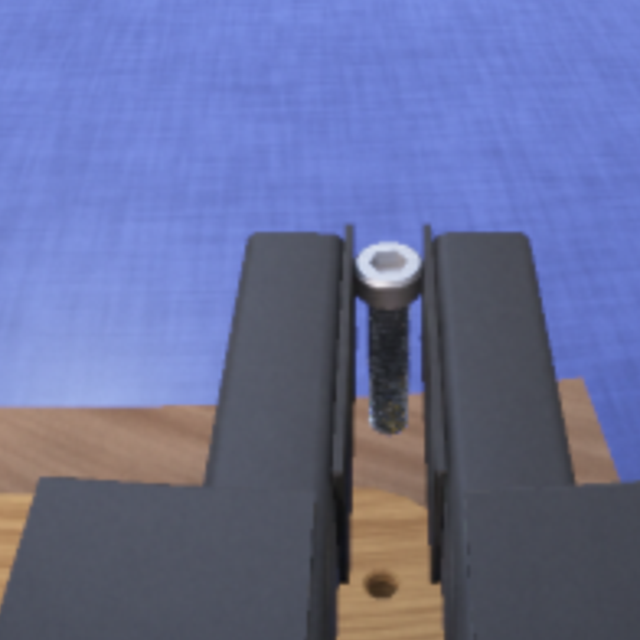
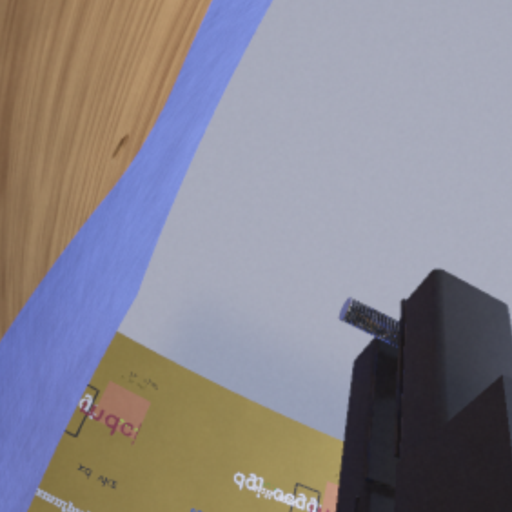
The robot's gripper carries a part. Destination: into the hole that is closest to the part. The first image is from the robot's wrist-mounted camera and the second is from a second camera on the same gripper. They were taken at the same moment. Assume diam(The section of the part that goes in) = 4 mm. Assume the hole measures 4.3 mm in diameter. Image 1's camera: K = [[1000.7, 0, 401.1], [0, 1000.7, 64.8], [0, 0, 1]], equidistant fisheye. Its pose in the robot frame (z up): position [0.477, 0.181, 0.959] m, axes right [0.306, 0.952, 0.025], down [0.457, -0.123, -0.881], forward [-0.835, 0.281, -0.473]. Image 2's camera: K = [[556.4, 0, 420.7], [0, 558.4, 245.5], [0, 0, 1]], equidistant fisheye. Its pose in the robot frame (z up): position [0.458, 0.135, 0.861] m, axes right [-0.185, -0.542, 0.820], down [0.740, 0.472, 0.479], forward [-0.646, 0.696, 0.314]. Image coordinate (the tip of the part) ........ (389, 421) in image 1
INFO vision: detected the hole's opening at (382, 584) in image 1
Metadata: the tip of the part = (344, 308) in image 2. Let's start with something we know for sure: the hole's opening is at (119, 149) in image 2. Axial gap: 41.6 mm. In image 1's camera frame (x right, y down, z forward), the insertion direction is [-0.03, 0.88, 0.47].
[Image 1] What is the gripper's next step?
Shift the part 6.5 mm farther from the camera. Then guide it straight in.
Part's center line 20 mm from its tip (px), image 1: (388, 268)
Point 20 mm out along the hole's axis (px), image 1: (383, 498)
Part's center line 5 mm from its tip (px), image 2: (373, 322)
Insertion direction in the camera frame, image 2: [-0.82, -0.48, -0.31]
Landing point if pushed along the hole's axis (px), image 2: (99, 170)
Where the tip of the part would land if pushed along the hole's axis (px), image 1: (383, 625)
